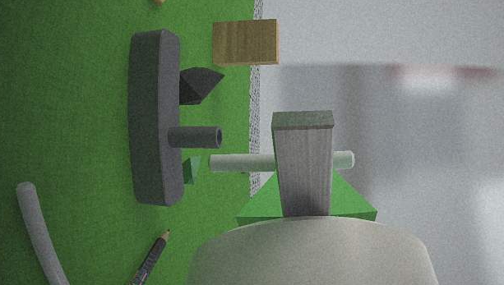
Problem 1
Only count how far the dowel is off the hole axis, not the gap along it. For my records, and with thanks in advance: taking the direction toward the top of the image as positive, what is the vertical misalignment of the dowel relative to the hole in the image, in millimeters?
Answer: -13.9 mm
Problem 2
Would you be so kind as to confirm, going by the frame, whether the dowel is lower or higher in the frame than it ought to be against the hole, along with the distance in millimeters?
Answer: Lower, 13.9 mm
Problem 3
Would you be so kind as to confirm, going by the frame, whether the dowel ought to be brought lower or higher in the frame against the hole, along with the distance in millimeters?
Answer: Higher, 13.9 mm
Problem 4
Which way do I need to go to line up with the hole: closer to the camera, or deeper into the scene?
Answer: Deeper into the scene.
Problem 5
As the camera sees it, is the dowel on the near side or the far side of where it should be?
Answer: the near side
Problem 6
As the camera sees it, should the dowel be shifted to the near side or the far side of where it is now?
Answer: the far side
